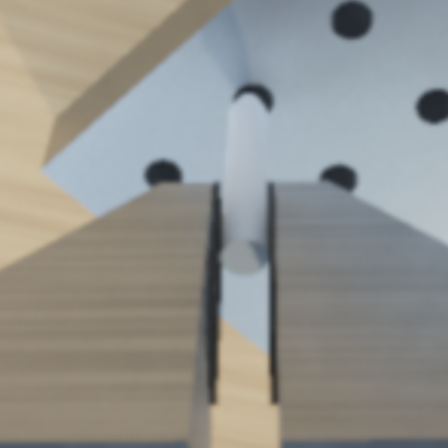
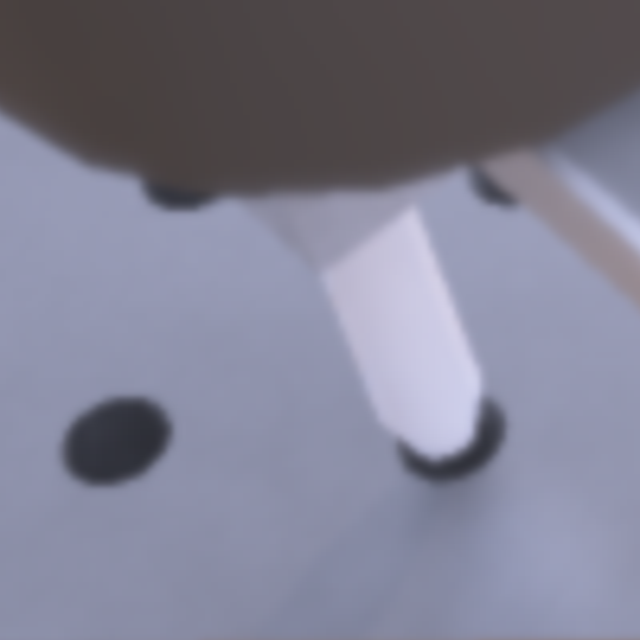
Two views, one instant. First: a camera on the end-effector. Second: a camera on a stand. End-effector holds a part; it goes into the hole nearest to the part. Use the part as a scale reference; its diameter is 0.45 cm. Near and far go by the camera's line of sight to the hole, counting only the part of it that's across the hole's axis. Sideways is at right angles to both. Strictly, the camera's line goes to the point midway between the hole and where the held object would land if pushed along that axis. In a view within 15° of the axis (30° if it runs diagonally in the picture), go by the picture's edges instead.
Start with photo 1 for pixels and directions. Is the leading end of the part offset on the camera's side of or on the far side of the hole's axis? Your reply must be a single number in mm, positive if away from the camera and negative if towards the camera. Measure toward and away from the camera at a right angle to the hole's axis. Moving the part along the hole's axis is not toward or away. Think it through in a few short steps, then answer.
Photo 1: tip at (248, 104), hole at (253, 101)
Photo 2: tip at (442, 431), hole at (451, 436)
Let g be the gap along the axis, d the offset away from photo 1's camera, and s the offset to the right in photo 1
s ≈ -0.6 mm
In photo 1 it looks 0.3 mm out along the axis: 0.49 g + 0.87 d = 0.3
In photo 2 it looks -0.3 mm across the axis (right is positive): 0.96 d - 0.29 s = -0.3
Solving: g = 1.5 mm, d = -0.5 mm
Answer: -0.5

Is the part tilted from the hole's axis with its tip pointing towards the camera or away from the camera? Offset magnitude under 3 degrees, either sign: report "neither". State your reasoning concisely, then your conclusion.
If it were straight, the part would be seen about 30° from end-on
It's seen about 31° from end-on
Its back end leans 31 - 30 = 1° away from the camera, so its tip points towards the camera
Answer: neither
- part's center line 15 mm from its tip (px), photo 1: (246, 178)
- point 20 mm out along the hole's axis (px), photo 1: (252, 199)
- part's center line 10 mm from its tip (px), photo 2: (387, 291)
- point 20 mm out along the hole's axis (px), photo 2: (330, 156)
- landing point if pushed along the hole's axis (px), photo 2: (450, 450)
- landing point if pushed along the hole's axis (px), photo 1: (248, 98)
